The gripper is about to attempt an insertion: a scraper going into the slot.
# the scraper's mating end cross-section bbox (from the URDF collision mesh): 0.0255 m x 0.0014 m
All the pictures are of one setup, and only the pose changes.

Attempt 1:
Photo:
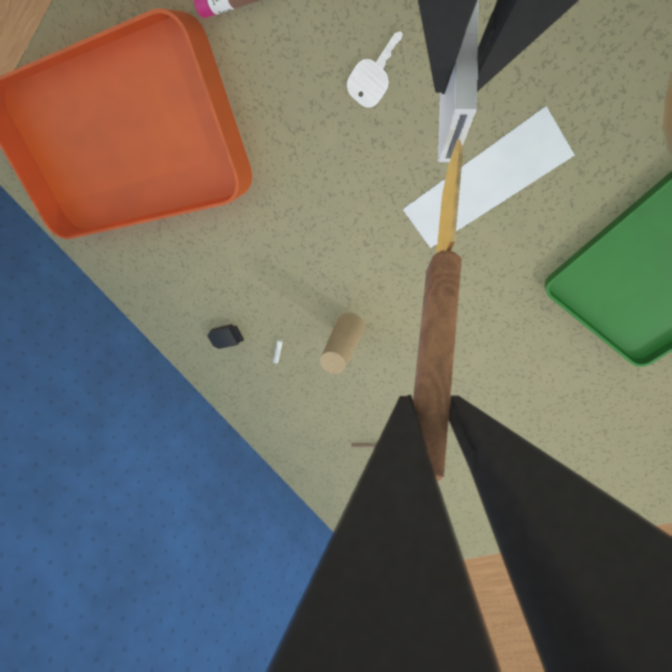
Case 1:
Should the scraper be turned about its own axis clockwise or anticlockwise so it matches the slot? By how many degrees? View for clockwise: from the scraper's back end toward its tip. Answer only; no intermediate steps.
Anticlockwise, 1.5°
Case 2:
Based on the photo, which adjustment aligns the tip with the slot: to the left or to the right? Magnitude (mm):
Right, 0.4 mm
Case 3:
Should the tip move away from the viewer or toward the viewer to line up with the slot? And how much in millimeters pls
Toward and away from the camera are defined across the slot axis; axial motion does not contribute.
Toward, 2.6 mm
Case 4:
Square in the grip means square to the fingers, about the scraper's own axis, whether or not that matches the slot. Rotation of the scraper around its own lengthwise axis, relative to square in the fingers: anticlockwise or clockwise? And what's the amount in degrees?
Clockwise, 2.6°
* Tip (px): (453,152)
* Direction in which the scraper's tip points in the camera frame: [0.15, -0.96, 0.26]

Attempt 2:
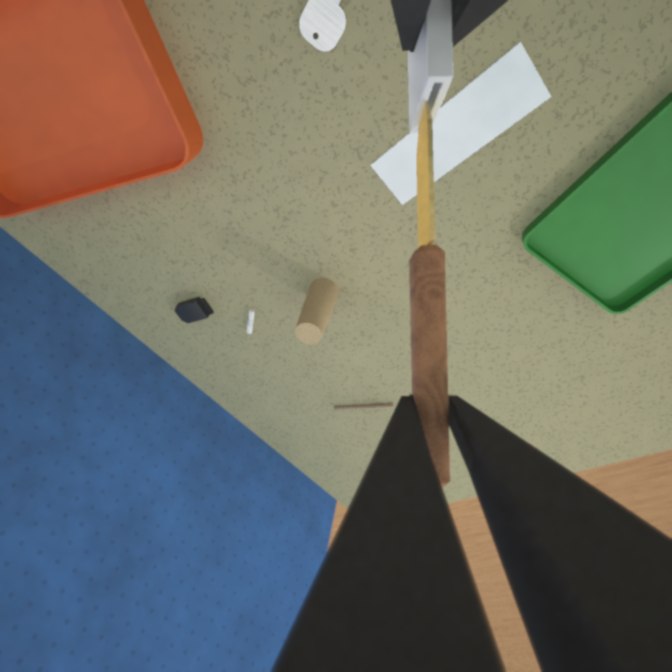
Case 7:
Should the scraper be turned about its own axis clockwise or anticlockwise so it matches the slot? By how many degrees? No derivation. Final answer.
Clockwise, 2.8°
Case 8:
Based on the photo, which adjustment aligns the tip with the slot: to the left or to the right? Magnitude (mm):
Right, 1.7 mm
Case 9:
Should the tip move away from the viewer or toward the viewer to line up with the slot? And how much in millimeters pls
Toward, 1.8 mm
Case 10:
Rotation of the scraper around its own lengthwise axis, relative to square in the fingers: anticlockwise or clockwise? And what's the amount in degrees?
0.0°
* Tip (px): (422,113)
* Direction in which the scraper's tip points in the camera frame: [-0.02, -1.00, 0.01]

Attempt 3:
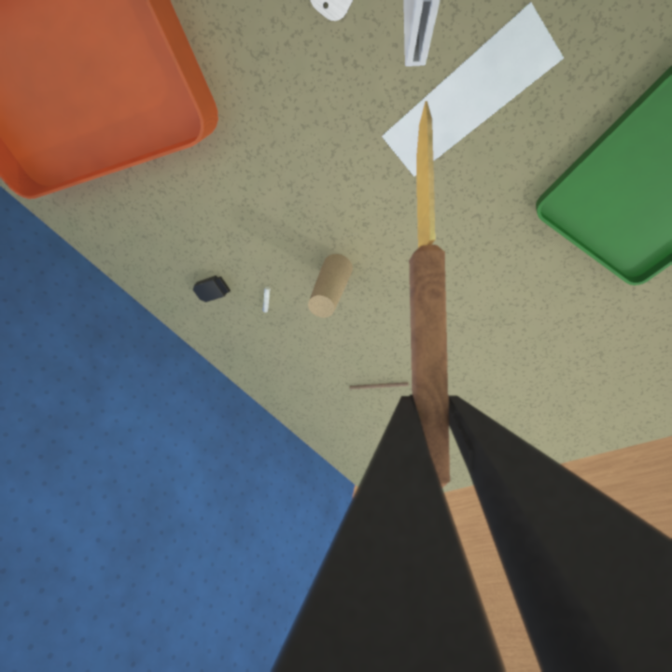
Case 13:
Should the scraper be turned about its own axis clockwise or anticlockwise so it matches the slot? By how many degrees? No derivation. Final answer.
0.0°
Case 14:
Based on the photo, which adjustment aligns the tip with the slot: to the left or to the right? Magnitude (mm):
0.0 mm
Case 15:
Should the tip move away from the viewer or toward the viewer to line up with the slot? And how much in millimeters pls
0.0 mm
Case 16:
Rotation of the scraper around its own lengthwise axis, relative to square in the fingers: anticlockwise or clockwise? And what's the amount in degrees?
0.0°
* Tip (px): (422,113)
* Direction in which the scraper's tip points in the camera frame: [-0.02, -1.00, 0.01]

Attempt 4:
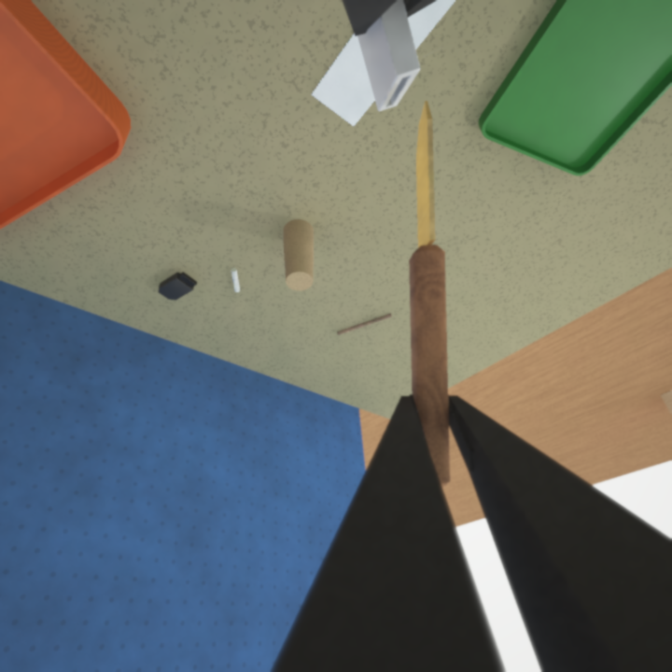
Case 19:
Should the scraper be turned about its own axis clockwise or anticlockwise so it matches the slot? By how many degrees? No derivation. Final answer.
Clockwise, 5.2°
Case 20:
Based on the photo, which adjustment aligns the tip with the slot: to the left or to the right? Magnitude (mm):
Left, 5.6 mm
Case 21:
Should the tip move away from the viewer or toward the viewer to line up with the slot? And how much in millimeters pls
Toward, 1.8 mm
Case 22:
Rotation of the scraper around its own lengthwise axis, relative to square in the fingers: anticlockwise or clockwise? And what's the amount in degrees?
0.0°
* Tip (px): (422,113)
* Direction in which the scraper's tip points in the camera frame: [-0.02, -1.00, 0.01]

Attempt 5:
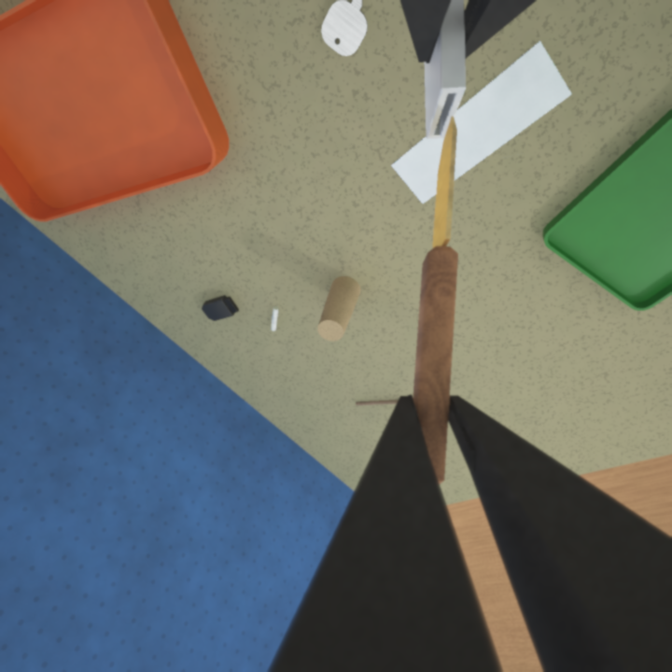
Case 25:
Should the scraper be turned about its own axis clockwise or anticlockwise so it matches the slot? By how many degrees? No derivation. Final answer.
0.0°
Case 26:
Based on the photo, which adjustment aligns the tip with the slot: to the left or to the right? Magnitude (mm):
Left, 1.2 mm
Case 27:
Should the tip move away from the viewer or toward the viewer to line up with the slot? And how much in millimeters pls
Toward, 4.1 mm
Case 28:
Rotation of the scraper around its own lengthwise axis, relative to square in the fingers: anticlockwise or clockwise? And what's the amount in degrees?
Clockwise, 0.4°
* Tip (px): (448,129)
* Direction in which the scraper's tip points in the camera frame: [0.09, -0.99, 0.12]

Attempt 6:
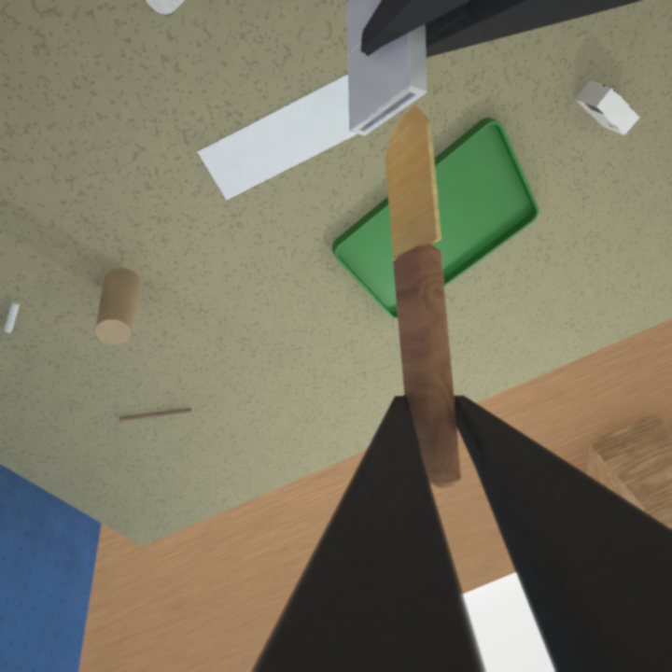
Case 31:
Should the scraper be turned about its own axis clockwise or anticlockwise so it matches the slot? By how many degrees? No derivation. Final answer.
Clockwise, 11.5°
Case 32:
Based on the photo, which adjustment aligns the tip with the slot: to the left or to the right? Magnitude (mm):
Left, 5.6 mm
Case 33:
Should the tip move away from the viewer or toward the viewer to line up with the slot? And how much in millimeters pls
Away, 3.9 mm
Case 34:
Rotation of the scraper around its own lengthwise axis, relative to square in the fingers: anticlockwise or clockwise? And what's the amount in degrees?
Clockwise, 23.2°
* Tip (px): (403,116)
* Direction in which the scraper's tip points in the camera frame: [-0.08, -1.00, 0.03]

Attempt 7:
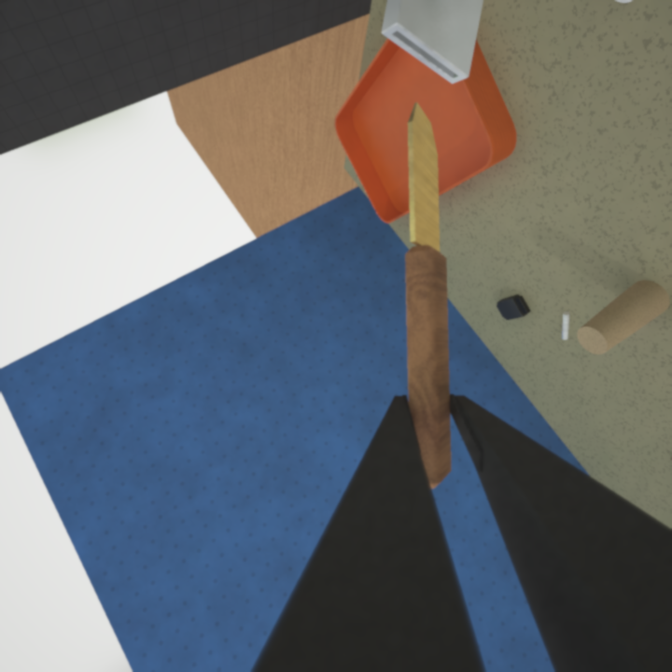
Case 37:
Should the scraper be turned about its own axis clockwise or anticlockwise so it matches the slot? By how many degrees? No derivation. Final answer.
Anticlockwise, 26.2°
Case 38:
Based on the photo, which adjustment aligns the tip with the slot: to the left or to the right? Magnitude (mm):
Left, 2.0 mm
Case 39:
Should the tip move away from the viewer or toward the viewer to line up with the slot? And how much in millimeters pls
Toward, 1.0 mm
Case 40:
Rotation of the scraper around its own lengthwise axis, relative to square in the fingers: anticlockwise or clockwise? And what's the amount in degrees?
Anticlockwise, 24.2°
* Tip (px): (423,113)
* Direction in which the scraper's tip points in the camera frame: [-0.02, -1.00, 0.01]

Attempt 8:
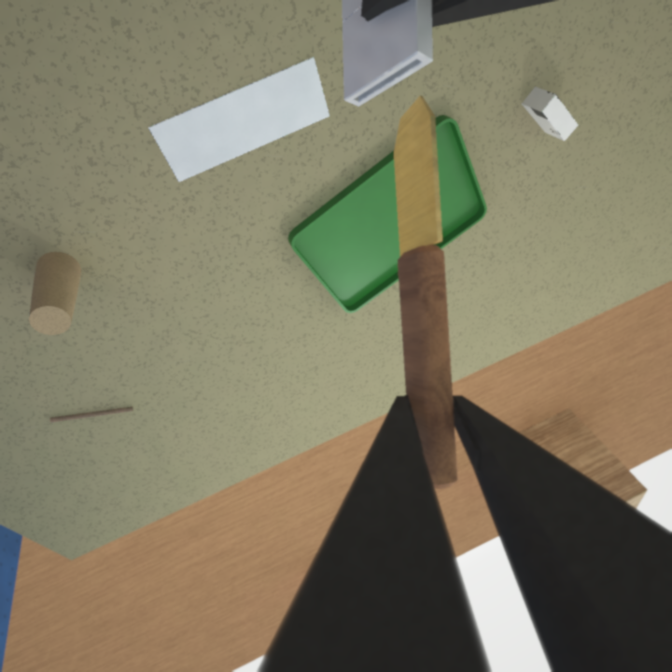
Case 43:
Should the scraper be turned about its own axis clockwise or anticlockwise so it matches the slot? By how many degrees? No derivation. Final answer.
Clockwise, 25.4°
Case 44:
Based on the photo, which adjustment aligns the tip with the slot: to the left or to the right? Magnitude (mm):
Left, 7.2 mm
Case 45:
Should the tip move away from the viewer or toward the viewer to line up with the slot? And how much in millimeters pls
Away, 5.4 mm
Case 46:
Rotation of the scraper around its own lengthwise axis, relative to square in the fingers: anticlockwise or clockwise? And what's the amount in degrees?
Clockwise, 17.7°
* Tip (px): (410,107)
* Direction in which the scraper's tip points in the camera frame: [-0.07, -1.00, -0.04]
